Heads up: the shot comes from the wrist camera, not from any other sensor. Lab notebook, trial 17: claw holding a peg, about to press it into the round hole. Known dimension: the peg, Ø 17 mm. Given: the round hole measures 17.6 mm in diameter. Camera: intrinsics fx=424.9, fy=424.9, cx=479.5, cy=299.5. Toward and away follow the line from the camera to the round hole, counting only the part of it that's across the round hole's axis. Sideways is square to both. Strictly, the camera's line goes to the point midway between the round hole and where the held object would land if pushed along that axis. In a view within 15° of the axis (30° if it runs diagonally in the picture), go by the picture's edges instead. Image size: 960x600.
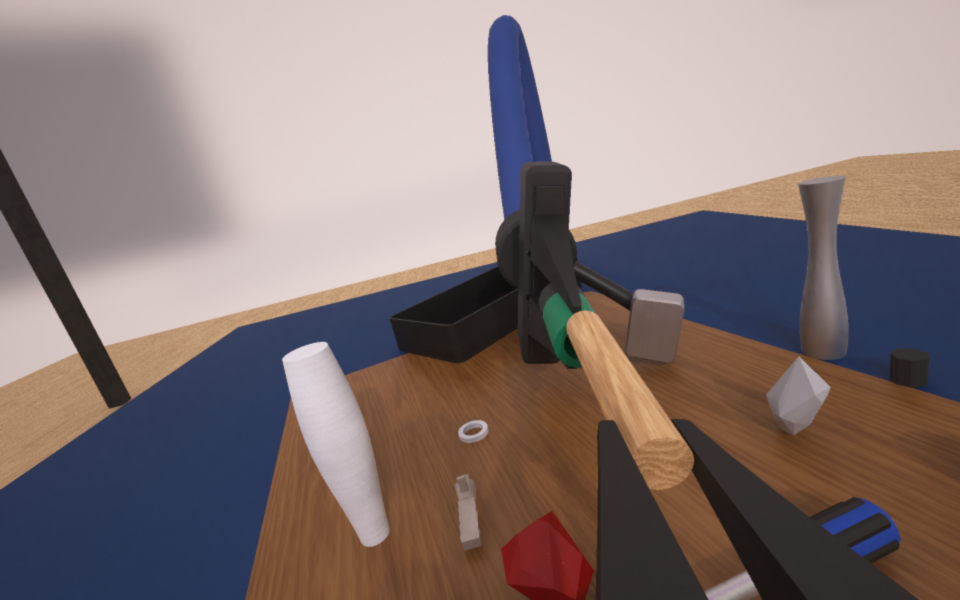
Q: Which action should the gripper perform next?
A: Tilt the peg's back end 2 degrees further from the camera, pivoting on its leading end. Move the peg 5 mm to the left and 9 mm further from the camera. Then guide it straight in.
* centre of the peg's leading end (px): (584, 327)
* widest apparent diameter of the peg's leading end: 36 px
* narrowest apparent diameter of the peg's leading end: 32 px
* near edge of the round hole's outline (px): (574, 329)
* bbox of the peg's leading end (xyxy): [566, 310, 601, 343]
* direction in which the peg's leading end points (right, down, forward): [0.02, -0.32, 0.95]
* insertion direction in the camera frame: [0.00, -0.36, 0.93]
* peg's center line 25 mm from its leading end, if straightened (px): (597, 352)
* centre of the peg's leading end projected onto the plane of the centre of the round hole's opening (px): (583, 325)
